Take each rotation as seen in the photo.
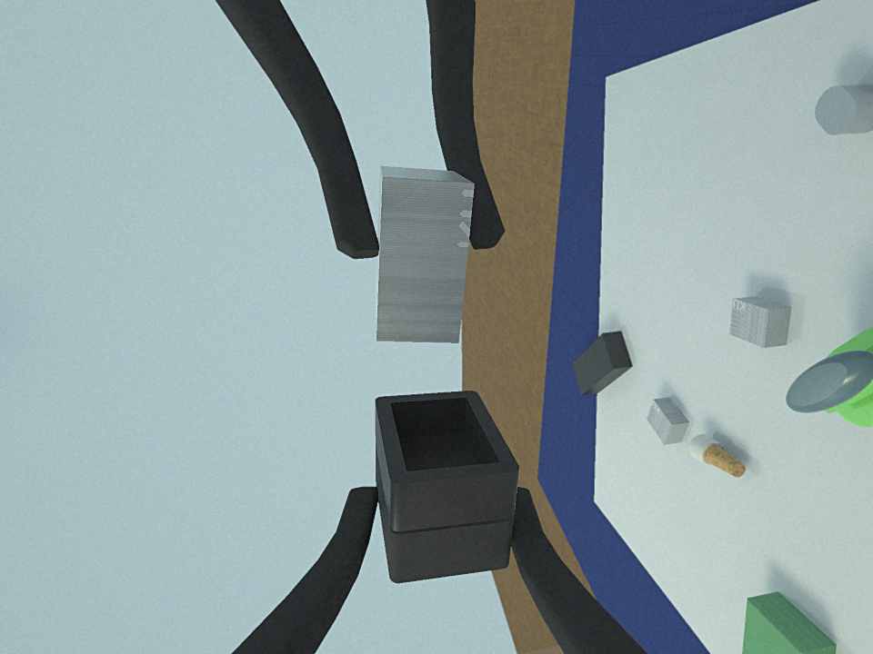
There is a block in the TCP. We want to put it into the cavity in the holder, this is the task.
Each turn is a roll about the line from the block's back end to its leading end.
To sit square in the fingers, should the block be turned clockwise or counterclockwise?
counterclockwise

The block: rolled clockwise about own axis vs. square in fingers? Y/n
yes
